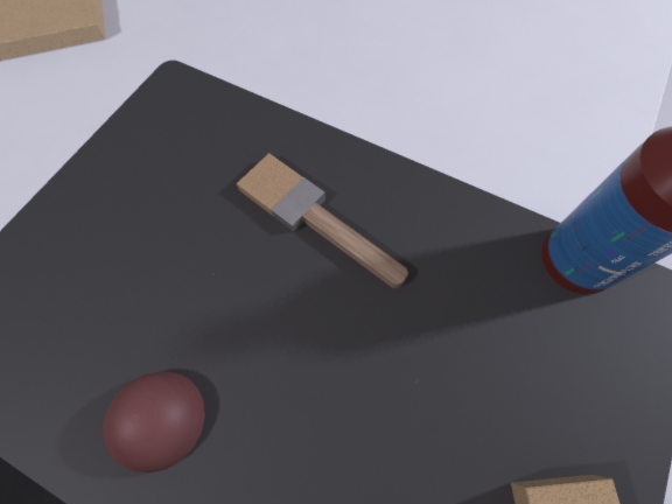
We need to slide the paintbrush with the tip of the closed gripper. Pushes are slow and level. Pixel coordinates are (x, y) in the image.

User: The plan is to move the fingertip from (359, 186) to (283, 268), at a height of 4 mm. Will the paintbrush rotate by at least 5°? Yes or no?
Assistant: Yes
